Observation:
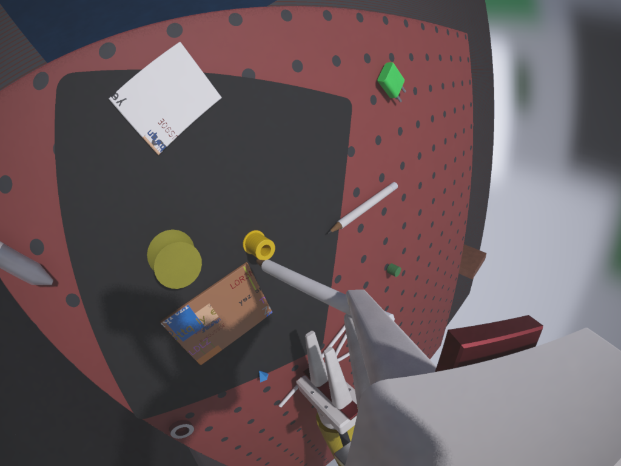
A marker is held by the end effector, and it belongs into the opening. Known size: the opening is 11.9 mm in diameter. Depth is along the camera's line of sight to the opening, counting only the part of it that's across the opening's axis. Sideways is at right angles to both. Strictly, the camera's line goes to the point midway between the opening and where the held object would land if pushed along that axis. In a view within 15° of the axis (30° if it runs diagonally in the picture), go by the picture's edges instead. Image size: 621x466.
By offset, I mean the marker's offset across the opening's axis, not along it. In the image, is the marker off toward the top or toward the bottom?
Bottom
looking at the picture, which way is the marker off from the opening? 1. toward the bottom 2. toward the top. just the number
1
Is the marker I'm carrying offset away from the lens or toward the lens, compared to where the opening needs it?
It's offset toward the lens.
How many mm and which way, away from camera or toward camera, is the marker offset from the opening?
6.5 mm toward the camera.
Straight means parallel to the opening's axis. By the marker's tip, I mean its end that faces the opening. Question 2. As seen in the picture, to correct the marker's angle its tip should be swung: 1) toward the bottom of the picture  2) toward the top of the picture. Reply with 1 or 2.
2
